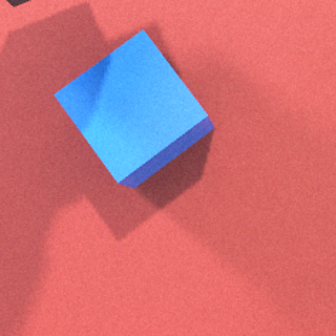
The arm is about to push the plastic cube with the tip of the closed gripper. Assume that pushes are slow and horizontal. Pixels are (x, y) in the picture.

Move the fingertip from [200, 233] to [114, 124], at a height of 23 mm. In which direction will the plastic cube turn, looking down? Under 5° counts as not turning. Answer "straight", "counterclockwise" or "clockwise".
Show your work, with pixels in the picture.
In the picture, it goes mostly up.
The center of mass is at [138, 112].
The push's line passes left of the center of mass.
Pushing up, left of the center of mass, turns it clockwise.
Answer: clockwise
